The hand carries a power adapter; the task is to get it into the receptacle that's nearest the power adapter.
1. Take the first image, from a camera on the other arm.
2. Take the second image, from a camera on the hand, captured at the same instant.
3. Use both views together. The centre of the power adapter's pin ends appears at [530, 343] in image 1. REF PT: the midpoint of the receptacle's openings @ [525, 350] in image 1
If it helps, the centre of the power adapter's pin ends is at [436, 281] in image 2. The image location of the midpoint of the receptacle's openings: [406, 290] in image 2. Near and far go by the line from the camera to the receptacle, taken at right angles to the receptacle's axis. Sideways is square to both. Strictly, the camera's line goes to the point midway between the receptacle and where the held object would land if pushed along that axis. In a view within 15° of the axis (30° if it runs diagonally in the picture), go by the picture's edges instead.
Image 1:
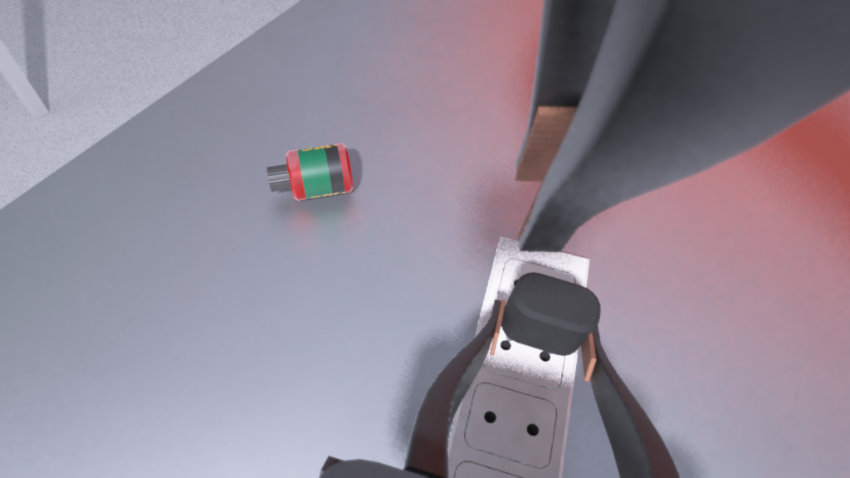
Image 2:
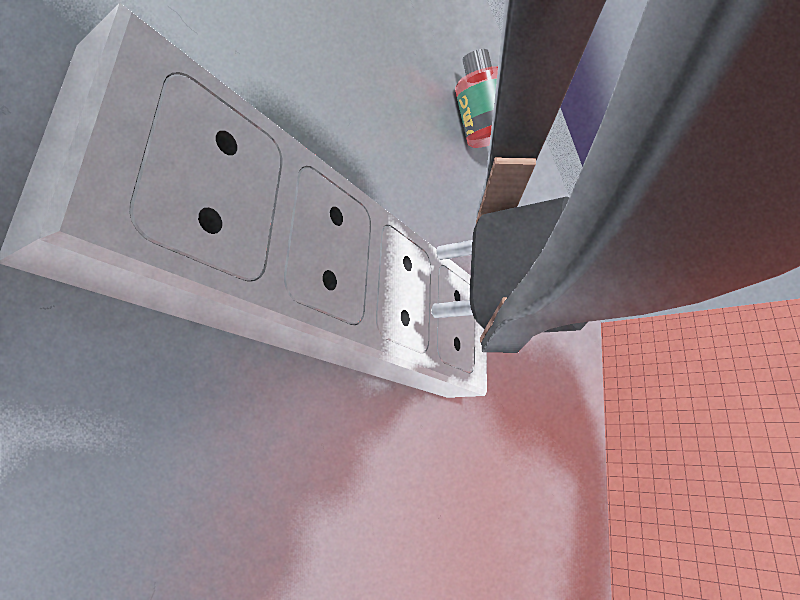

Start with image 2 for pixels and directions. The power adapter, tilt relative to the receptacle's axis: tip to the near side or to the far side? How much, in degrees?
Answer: 1.6° to the far side
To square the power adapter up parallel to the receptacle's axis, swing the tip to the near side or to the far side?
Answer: near side
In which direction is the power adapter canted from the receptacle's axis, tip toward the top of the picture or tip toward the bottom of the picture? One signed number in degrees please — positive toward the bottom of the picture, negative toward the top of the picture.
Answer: -3.2
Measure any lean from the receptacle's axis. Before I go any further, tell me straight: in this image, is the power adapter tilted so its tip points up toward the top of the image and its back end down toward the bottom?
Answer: Yes
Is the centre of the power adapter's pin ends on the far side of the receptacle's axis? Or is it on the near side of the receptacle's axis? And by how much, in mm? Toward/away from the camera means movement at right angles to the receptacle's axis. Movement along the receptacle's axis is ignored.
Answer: 2 mm to the near side
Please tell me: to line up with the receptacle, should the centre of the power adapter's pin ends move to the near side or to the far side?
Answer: far side
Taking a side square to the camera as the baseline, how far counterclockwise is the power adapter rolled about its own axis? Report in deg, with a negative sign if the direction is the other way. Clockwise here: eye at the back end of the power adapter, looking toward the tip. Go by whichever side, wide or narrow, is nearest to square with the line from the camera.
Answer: -23.6
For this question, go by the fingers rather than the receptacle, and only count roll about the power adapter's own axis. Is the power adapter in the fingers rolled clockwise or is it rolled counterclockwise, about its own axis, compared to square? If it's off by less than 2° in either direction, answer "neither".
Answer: neither
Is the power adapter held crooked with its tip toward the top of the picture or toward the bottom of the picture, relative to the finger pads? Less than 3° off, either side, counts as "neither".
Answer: up
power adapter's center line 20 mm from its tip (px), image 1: [542, 324]
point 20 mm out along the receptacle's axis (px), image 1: [533, 332]
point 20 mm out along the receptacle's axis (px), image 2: [461, 279]
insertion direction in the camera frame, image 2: [-0.83, 0.16, 0.54]
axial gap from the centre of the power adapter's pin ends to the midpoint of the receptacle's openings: 12 mm
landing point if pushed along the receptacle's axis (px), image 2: [402, 288]
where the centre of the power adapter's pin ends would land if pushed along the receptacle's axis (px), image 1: [524, 355]
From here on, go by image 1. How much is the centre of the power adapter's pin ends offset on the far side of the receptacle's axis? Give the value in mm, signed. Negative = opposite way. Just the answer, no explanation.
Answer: -2
